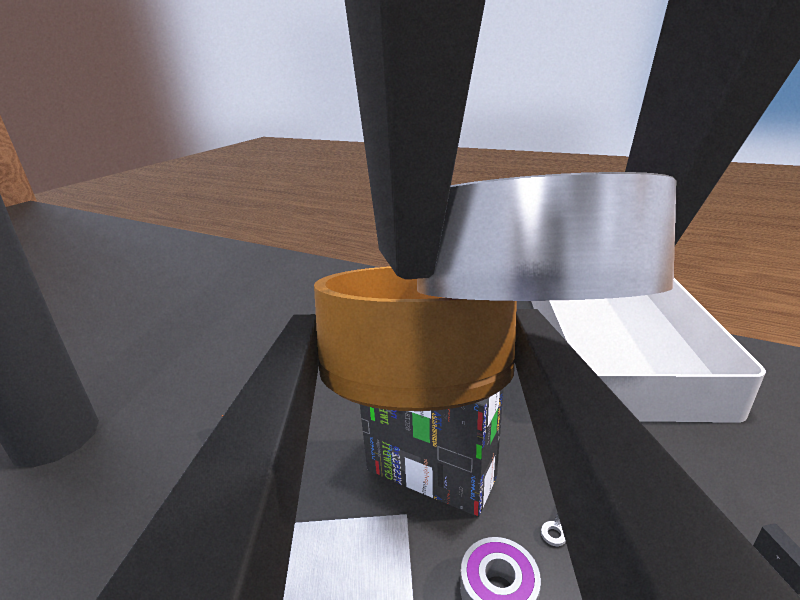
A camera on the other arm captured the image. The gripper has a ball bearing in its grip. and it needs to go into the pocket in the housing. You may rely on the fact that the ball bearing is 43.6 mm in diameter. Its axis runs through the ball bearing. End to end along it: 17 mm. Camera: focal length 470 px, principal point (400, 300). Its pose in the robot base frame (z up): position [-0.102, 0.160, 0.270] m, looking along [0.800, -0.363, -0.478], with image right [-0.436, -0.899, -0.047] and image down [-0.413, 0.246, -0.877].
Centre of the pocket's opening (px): (414, 279)
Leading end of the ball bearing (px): (536, 286)
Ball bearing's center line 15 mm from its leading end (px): (535, 203)
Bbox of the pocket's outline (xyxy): [325, 266, 505, 299]
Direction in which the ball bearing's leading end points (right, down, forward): [0.04, 0.99, 0.11]
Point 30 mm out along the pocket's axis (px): (413, 153)
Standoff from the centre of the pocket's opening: 0.0037 m
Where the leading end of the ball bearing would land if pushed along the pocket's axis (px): (535, 305)

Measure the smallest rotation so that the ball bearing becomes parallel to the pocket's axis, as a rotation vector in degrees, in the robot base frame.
[-2, -6, 0]

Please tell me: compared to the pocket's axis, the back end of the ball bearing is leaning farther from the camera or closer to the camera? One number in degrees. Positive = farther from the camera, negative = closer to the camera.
6

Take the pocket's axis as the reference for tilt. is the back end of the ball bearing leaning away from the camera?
yes

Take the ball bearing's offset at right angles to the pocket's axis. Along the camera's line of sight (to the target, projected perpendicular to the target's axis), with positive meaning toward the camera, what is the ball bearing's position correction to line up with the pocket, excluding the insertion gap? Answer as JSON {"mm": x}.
{"mm": -26.9}

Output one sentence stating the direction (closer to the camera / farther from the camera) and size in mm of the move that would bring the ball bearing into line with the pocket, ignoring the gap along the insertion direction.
Move it 26.9 mm farther from the camera.

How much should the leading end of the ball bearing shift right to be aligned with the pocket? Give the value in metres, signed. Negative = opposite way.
-0.0253

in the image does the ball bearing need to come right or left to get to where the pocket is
left

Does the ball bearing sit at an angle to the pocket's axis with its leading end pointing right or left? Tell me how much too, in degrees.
Right, 2°

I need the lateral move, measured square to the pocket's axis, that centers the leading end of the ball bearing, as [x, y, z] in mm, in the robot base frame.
[35.4, 7.0, -7.8]
